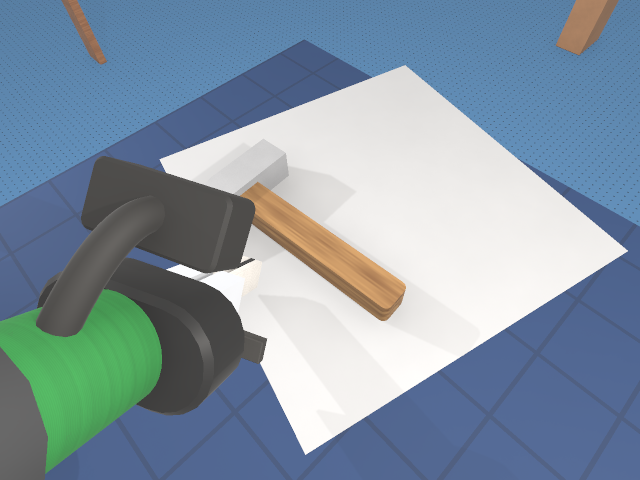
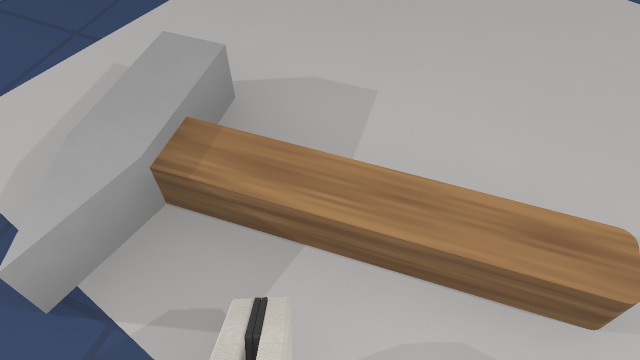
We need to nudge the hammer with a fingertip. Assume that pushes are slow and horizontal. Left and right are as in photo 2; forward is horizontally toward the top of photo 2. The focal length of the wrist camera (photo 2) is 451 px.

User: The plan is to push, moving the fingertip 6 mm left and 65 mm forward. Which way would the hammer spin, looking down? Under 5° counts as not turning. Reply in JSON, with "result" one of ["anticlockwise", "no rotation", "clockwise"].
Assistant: {"result": "anticlockwise"}

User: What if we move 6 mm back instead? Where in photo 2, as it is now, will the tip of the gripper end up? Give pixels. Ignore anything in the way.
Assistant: (261, 354)

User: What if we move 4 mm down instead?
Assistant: (264, 337)

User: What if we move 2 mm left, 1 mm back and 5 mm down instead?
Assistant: (257, 342)

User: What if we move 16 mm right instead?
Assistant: (319, 332)
